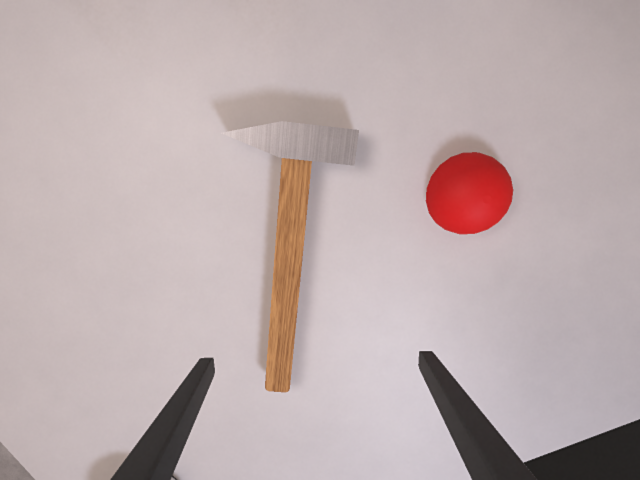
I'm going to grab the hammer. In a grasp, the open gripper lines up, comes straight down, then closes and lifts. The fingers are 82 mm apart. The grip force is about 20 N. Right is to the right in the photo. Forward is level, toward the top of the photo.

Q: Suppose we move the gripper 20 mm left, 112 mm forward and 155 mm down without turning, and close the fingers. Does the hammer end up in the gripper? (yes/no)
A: no

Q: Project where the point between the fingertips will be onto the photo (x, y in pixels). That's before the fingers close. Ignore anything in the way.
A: (287, 111)

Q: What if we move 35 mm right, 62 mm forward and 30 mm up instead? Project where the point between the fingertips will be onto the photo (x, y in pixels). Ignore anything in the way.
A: (450, 228)

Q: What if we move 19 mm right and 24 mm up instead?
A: (374, 405)

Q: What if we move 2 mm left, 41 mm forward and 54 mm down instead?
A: (311, 230)

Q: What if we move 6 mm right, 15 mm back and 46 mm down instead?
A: (327, 334)
